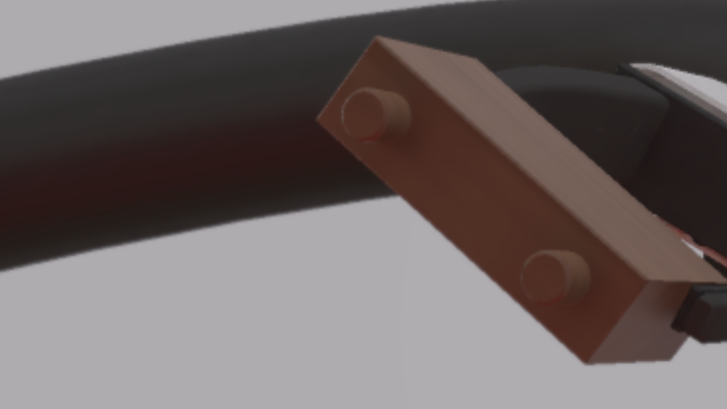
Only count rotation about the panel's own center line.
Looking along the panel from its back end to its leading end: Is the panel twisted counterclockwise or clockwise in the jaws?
counterclockwise
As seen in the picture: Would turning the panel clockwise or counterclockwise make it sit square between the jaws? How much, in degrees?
counterclockwise, 9°
